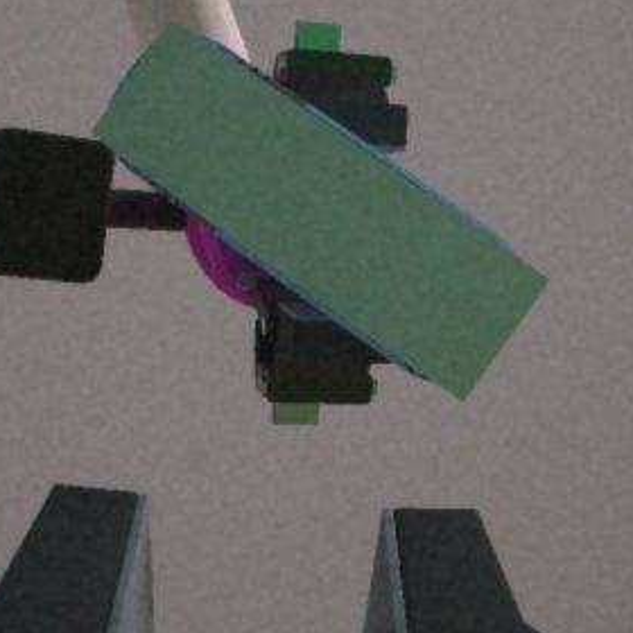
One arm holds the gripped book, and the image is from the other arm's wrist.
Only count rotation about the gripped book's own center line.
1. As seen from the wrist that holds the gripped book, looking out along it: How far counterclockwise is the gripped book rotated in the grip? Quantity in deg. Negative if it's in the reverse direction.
32
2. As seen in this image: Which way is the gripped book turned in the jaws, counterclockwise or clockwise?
Clockwise
